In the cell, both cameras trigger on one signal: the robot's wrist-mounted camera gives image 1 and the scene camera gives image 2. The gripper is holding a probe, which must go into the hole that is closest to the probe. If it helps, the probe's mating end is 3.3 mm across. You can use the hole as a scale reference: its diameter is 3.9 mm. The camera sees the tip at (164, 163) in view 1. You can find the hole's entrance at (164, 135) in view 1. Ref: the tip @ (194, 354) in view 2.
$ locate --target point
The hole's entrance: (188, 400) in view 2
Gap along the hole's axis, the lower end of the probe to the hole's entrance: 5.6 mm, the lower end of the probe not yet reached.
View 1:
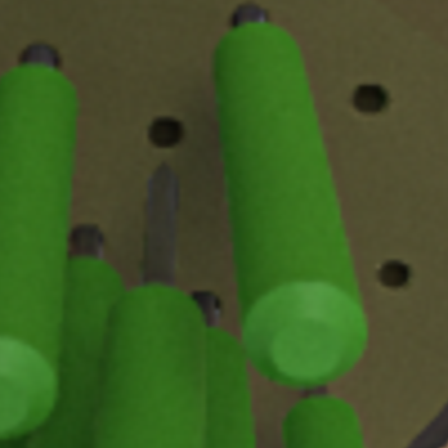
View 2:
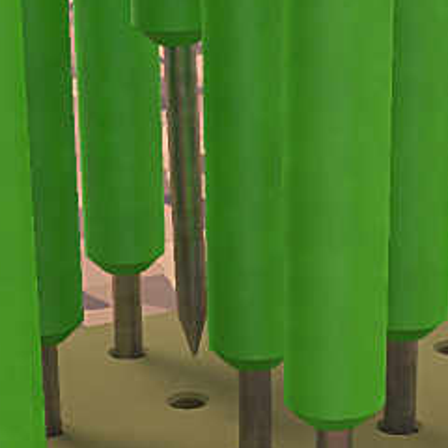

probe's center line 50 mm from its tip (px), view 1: (150, 409)
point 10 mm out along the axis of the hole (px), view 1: (166, 172)
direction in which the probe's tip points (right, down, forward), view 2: [0.09, 0.89, 0.45]
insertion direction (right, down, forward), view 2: [0.06, 0.90, 0.42]
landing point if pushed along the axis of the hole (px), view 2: (195, 402)
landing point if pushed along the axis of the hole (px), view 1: (163, 143)

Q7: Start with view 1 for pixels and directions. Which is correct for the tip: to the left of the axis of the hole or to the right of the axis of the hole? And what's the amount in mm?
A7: left, 0.1 mm

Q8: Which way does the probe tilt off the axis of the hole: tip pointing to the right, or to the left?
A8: right

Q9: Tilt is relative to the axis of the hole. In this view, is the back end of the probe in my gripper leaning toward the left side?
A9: Yes

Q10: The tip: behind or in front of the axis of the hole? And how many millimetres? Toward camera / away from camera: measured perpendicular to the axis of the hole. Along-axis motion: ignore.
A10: behind, 1.0 mm

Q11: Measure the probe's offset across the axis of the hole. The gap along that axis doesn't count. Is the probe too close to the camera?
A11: No.

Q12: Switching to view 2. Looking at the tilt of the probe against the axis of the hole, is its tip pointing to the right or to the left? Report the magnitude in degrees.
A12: right, 1°
